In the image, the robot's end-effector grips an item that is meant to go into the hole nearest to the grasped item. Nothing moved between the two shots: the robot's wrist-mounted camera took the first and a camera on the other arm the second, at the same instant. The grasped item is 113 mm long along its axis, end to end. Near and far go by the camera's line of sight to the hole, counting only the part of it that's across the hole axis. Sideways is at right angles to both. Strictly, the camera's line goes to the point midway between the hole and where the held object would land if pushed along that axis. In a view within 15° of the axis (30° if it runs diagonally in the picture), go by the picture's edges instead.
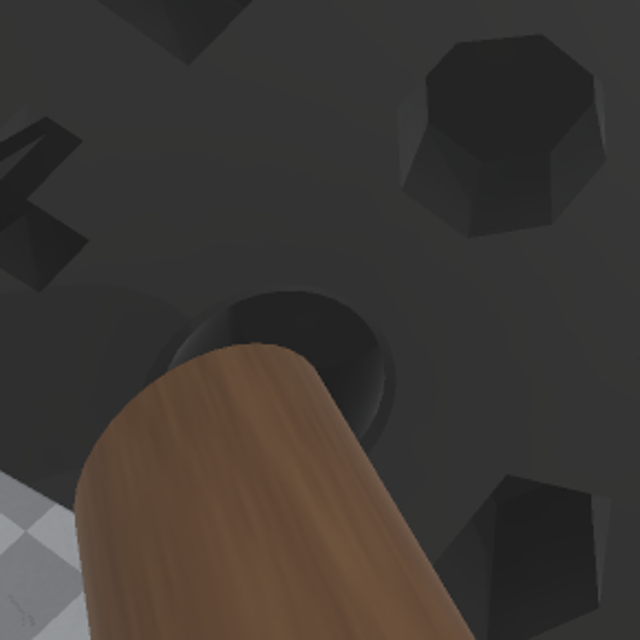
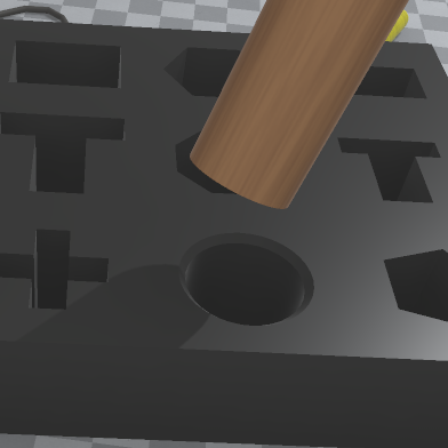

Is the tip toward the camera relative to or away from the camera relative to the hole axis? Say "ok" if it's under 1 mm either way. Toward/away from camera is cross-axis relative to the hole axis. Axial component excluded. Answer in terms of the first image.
toward

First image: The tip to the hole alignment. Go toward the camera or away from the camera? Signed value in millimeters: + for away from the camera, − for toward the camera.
6.8

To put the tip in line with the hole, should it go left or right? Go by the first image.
right

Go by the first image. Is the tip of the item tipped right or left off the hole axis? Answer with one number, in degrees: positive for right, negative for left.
-25

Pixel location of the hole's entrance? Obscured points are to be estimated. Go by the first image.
(271, 398)

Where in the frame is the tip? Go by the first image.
(210, 455)

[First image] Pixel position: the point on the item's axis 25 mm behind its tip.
(264, 605)

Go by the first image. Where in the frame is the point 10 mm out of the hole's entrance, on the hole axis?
(248, 448)

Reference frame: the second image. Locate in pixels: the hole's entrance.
(246, 276)

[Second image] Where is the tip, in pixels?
(239, 179)

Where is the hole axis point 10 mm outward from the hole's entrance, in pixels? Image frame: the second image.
(255, 243)

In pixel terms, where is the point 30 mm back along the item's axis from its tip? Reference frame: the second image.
(315, 39)

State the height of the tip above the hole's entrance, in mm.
22.2 mm

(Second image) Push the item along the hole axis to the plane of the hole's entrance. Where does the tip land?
(221, 259)

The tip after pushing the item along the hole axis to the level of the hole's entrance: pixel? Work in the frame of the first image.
(270, 343)

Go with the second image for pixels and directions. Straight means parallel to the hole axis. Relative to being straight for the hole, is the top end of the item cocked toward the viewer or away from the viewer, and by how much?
Away from the viewer, 22°
